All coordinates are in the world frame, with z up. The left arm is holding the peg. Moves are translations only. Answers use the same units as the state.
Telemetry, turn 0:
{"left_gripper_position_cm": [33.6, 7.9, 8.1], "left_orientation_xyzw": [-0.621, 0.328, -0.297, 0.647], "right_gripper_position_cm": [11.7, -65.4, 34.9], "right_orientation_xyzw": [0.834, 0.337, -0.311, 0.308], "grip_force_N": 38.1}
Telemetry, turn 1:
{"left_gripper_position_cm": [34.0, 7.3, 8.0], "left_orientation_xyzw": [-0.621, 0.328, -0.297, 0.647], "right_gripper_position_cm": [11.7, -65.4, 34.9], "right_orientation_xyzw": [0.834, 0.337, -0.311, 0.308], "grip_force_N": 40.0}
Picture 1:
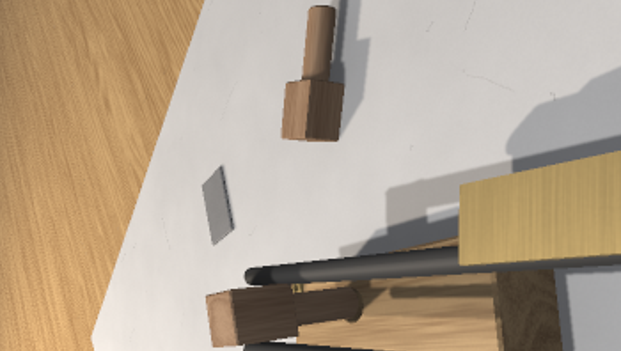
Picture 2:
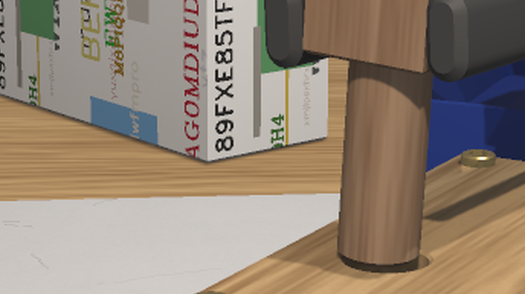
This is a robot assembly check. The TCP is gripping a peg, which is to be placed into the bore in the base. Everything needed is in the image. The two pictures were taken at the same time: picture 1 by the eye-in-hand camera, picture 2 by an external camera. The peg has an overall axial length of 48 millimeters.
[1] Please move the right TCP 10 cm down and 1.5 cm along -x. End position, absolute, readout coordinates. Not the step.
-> [10.2, -65.4, 24.9]
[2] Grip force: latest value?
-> 40.0 N
